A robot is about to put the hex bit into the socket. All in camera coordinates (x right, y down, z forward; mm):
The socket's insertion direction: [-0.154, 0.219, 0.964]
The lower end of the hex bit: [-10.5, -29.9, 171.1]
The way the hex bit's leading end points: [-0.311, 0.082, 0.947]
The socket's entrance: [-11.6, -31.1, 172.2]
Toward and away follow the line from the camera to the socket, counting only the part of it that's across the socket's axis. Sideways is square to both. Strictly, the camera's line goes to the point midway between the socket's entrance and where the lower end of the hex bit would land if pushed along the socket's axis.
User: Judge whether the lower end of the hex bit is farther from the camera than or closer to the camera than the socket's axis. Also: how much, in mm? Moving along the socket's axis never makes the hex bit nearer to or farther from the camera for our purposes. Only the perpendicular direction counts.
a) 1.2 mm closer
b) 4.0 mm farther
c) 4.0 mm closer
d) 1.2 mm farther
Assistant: a
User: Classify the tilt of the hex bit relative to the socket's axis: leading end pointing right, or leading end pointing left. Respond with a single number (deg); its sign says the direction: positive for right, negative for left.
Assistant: -11
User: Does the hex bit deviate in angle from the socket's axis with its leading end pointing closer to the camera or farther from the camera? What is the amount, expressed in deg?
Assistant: 6° farther
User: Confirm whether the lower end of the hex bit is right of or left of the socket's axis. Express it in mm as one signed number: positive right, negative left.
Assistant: 1.2
